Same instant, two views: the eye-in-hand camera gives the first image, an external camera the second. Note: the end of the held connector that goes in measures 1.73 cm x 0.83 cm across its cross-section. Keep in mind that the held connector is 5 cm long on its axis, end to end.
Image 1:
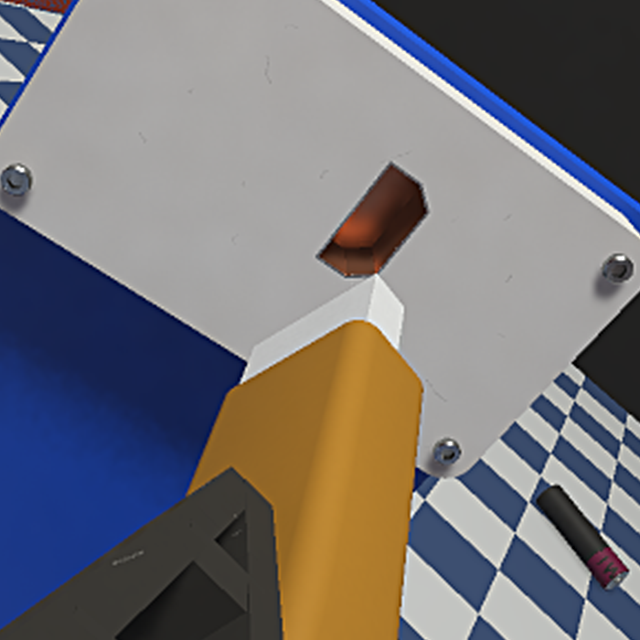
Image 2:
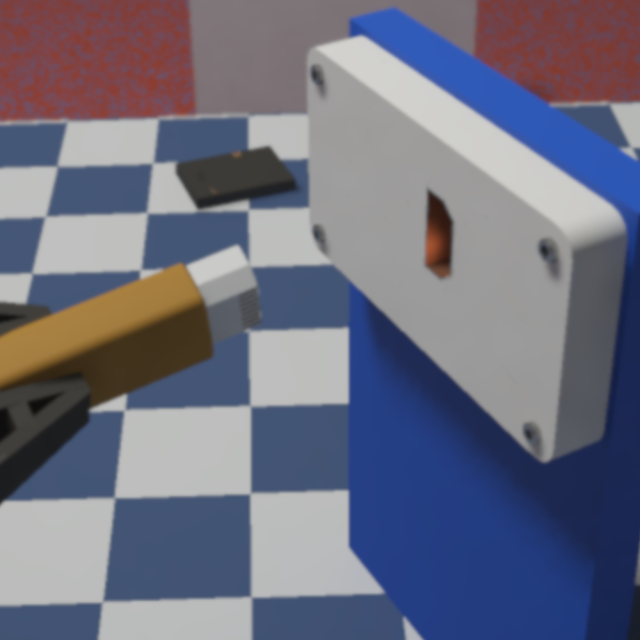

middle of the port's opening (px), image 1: [377, 227]
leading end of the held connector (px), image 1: [336, 337]
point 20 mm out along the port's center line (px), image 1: [388, 284]
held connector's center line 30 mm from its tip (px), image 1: [288, 527]
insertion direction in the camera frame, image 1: [0.00, -0.41, 0.91]
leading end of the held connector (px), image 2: [251, 288]
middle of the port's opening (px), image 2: [439, 238]
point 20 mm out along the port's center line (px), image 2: [349, 267]
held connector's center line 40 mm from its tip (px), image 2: [50, 371]
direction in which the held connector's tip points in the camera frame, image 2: [0.90, -0.36, 0.23]
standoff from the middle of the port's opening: 0.0375 m
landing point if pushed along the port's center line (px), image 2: [419, 234]
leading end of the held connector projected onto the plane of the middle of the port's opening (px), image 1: [328, 217]
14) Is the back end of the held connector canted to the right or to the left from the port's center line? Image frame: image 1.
left
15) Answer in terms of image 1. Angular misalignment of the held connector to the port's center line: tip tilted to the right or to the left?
right
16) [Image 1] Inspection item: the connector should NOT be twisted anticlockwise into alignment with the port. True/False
False
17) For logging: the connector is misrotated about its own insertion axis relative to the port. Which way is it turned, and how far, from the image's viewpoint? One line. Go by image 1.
clockwise 16 degrees
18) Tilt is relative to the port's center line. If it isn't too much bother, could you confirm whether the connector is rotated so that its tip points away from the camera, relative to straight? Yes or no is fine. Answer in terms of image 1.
No
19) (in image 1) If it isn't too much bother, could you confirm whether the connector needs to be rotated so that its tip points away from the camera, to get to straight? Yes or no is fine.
Yes
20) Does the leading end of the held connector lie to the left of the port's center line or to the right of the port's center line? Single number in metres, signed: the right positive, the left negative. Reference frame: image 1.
-0.0069
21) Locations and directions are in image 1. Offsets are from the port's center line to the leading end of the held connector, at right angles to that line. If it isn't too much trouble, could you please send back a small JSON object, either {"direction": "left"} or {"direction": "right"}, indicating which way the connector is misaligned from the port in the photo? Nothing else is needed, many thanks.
{"direction": "left"}
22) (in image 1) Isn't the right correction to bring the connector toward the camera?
No
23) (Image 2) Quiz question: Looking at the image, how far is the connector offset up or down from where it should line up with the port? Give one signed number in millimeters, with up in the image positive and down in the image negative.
+1.9 mm
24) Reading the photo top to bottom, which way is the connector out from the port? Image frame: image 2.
Toward the top
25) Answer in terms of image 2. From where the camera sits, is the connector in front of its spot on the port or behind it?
behind
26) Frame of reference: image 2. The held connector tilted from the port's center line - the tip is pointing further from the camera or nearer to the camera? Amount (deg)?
nearer, 10°
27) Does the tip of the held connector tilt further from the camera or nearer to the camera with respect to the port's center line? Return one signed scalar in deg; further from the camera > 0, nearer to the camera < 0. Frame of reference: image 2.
-10
